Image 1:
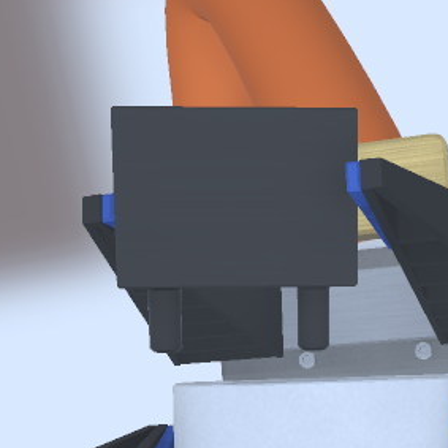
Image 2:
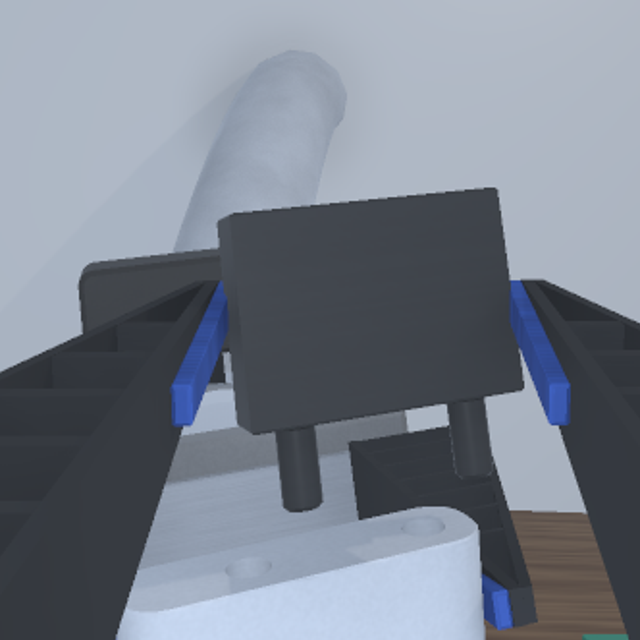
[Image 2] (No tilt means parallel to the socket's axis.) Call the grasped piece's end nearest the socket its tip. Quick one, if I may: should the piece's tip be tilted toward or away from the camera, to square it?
Away
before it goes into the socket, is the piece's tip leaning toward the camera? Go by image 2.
yes
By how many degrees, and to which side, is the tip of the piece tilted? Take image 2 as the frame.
3° to the right
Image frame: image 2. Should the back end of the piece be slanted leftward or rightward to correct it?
It should be slanted rightward.
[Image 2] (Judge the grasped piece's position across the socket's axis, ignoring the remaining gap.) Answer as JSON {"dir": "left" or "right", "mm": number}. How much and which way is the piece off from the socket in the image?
{"dir": "right", "mm": 7.8}
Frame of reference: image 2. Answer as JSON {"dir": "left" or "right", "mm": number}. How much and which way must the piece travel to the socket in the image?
{"dir": "left", "mm": 7.8}
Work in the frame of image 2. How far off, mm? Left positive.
-7.8 mm
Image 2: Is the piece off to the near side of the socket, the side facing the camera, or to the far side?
far
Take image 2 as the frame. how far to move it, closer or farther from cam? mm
closer, 3.9 mm
